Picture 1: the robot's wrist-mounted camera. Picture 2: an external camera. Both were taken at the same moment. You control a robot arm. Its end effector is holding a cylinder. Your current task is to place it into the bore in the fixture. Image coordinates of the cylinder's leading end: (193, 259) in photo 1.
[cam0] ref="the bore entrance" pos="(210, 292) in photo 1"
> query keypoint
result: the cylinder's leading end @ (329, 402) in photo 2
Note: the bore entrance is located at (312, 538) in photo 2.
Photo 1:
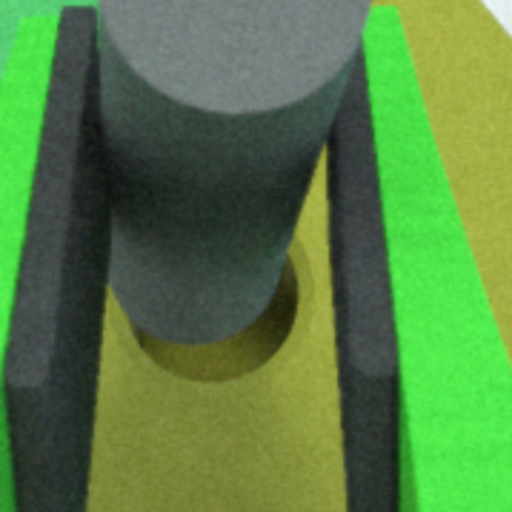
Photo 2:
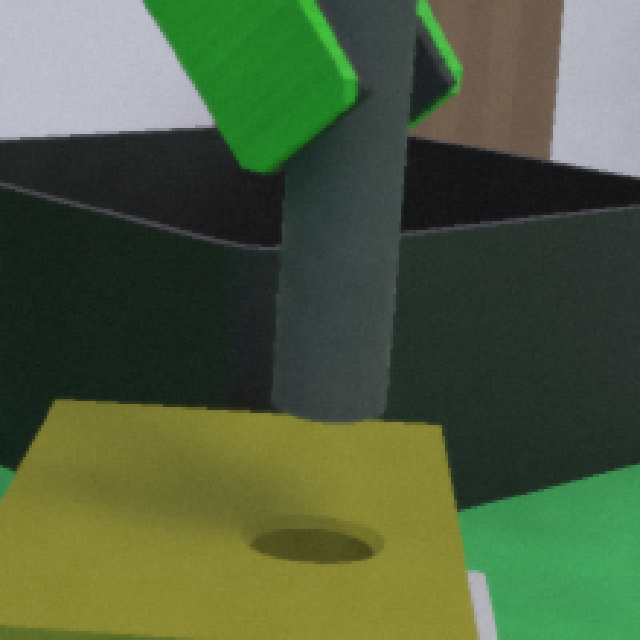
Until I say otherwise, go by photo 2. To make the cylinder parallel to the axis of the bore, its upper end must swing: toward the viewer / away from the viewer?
Away
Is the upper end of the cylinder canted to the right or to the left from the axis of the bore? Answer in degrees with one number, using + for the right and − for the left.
0.2
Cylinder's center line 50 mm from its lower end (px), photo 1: (220, 81)
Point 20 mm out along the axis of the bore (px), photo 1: (202, 258)
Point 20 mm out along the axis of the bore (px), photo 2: (323, 377)
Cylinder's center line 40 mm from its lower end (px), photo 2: (352, 68)
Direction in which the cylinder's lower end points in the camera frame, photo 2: [-0.06, 0.95, 0.31]
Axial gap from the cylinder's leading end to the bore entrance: 17 mm
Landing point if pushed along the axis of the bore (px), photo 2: (319, 538)
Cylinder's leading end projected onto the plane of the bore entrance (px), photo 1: (201, 288)
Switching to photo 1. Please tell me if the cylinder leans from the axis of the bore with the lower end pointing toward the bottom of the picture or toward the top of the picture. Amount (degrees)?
Down, 3.2°
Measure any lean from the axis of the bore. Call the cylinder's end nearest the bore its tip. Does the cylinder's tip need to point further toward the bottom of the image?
No
